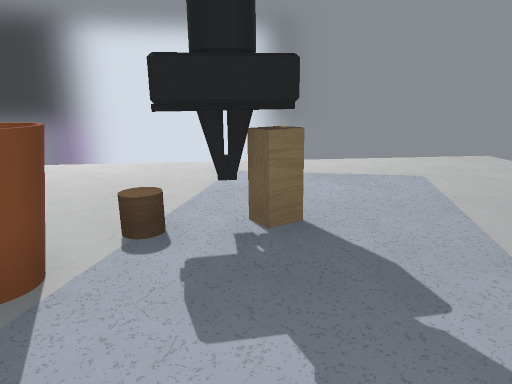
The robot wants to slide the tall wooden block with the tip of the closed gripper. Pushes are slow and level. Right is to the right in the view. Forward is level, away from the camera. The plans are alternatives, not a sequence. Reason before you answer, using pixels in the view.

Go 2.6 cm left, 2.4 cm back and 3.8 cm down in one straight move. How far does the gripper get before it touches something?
Path of the gripper's tip: (227, 179) to (194, 230)
Height above the table: 3.9 cm to 0.1 cm
After 2.2 cm, the body of the gripper hits the tall wooden block at (251, 128).
Answer: About 2.2 cm

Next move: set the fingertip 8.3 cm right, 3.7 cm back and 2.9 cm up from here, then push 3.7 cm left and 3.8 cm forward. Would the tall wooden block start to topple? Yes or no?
Center of mass: (275, 175)
Path: (333, 150) to (280, 144)
The push is 6.7 cm up, and the edge of the base is 1.6 cm past the center of mass.
Tipping takes table friction over about 0.2, and most tables have more.
Answer: Yes
